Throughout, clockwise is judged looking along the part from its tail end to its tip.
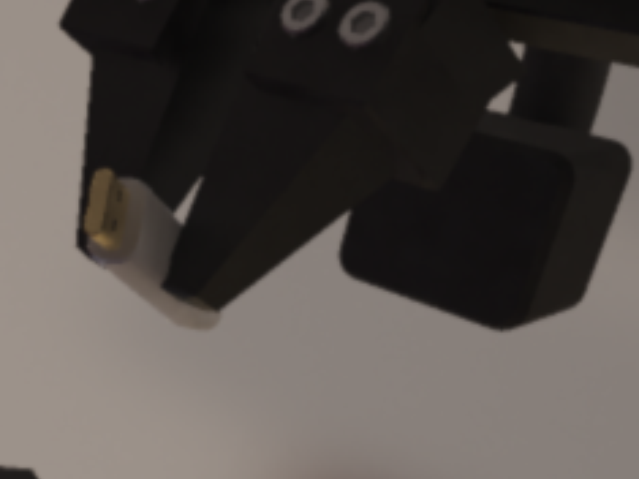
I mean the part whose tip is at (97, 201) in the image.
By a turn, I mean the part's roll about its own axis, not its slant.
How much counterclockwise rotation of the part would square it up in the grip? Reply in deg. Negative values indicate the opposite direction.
20
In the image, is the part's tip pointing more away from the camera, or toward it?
toward
